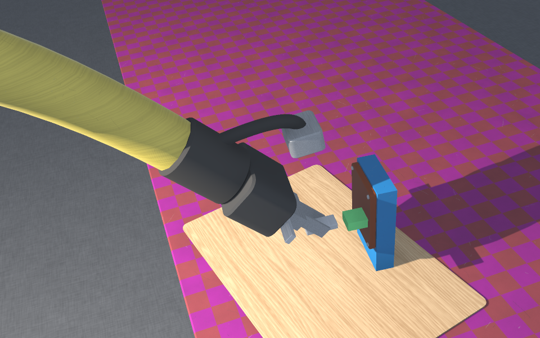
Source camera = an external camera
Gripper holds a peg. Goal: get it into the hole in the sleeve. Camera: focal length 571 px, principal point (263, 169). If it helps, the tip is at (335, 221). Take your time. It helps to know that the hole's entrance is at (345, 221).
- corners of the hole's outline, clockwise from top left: (342, 213), (347, 223), (347, 229), (342, 218)
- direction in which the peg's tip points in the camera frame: [0.97, -0.22, 0.09]
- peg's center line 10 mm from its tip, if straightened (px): (327, 223)
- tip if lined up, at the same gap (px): (336, 223)
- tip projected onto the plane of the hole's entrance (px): (344, 219)
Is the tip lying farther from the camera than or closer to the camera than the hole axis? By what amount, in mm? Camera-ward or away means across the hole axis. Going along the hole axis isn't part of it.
Can't tell exactly from this view: somewhere between 9.0 mm closer and 14.0 mm farther. I'd look again from closer, or from another side.
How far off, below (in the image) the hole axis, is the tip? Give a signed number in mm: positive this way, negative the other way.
-2.4
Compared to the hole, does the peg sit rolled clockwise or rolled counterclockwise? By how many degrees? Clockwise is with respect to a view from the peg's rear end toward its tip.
Can't tell exactly from this view: somewhere between 13 deg clockwise and 17 deg counterclockwise. A closer look or another angle would help.
